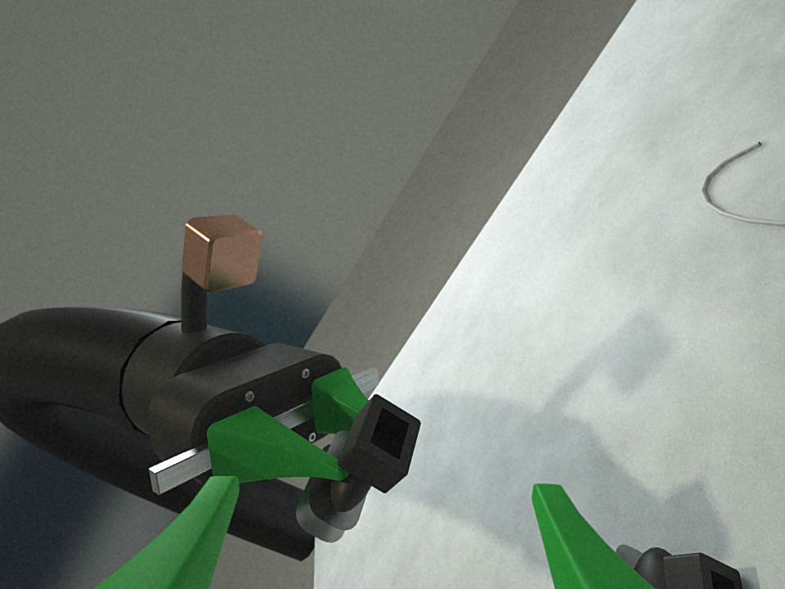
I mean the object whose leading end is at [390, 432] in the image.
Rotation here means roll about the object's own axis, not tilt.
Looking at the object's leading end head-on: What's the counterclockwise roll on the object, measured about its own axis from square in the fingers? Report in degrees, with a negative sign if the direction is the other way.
31
